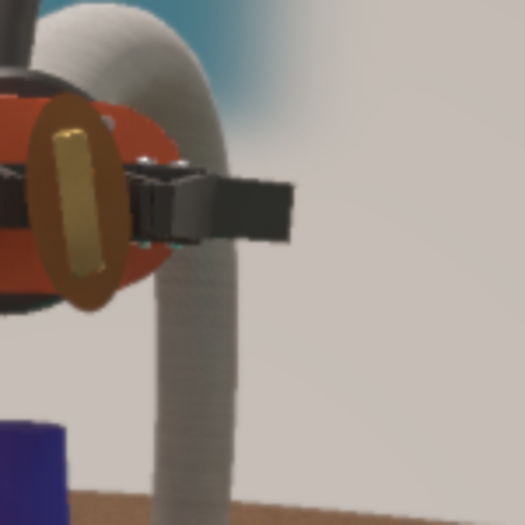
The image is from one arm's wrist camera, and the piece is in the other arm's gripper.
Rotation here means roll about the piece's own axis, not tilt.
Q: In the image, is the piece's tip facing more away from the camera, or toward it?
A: Toward
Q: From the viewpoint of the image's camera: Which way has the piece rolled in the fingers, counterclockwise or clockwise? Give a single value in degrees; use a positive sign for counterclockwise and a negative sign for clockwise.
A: 10
